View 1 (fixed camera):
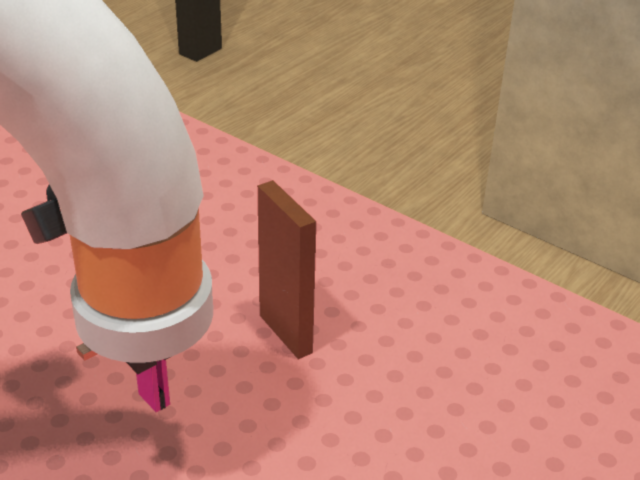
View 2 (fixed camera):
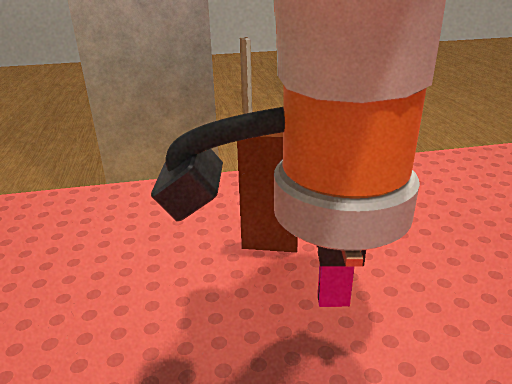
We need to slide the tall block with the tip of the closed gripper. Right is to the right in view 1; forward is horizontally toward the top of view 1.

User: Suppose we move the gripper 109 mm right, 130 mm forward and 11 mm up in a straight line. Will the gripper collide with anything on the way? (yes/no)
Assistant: yes
